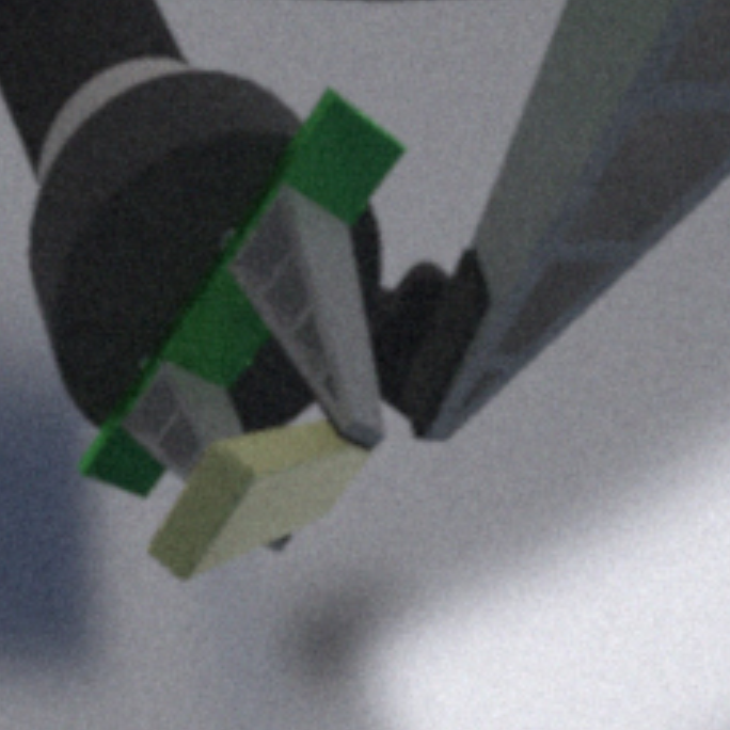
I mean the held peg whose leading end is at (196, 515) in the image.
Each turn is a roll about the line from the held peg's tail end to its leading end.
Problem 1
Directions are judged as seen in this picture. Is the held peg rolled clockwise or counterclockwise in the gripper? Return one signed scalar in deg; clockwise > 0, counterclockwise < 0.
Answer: -6
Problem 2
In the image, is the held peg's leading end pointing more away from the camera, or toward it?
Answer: toward
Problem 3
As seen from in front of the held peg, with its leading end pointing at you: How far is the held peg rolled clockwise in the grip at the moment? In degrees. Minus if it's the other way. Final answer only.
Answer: -6
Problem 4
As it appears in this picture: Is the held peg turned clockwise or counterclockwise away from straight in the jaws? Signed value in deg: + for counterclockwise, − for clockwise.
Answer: 6
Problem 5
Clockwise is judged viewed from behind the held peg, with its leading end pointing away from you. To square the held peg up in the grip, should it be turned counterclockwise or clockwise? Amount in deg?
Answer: counterclockwise, 6°
